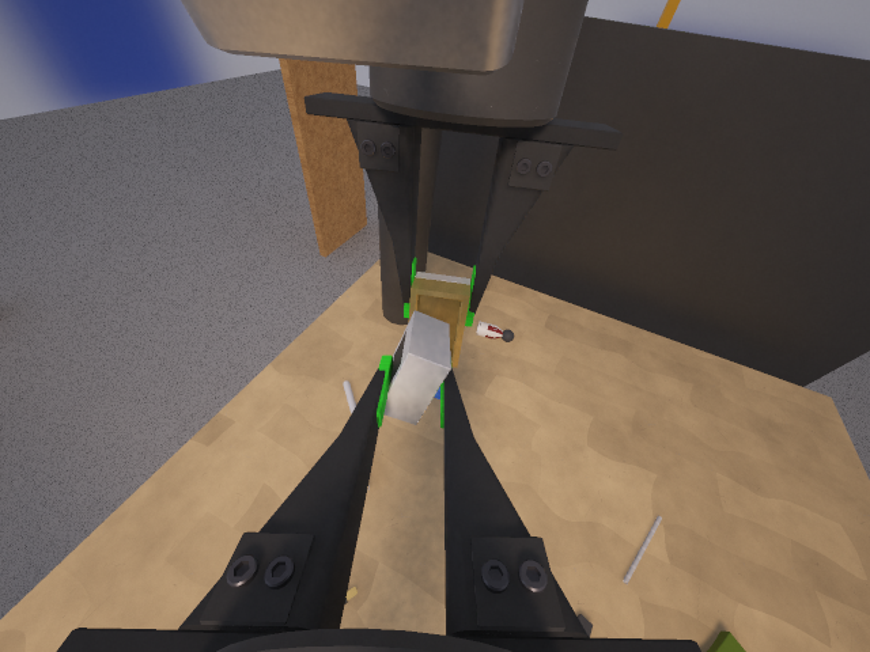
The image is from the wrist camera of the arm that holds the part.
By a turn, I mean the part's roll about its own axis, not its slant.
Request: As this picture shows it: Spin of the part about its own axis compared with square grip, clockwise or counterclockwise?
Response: clockwise
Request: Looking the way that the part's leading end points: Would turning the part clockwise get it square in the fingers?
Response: no
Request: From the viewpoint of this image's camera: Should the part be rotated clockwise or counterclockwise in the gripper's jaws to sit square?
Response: counterclockwise
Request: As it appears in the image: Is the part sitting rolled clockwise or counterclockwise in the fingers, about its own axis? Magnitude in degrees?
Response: clockwise, 24°
